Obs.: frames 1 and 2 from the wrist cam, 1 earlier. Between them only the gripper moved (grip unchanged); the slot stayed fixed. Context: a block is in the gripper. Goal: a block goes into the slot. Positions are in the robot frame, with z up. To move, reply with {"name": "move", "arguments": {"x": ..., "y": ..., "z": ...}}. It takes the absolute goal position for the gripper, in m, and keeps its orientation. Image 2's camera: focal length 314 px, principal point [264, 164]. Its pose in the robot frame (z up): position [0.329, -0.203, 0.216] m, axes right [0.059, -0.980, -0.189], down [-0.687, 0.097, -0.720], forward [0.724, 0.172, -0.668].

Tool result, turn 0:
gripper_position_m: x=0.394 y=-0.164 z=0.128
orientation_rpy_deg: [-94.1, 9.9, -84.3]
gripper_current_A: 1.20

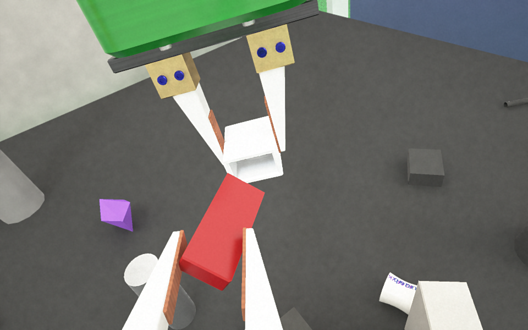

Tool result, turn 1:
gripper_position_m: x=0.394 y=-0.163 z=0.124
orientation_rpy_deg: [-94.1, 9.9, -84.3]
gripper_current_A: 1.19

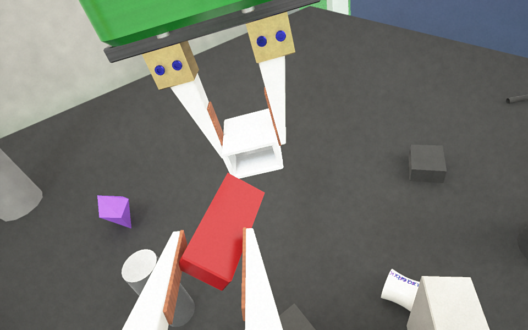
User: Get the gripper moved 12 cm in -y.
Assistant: {"name": "move", "arguments": {"x": 0.394, "y": -0.283, "z": 0.124}}
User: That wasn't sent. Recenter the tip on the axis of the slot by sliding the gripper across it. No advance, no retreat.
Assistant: {"name": "move", "arguments": {"x": 0.394, "y": -0.167, "z": 0.120}}
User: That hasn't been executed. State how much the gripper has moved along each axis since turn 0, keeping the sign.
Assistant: x=0.000 y=0.001 z=-0.004
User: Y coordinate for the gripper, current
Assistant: -0.163
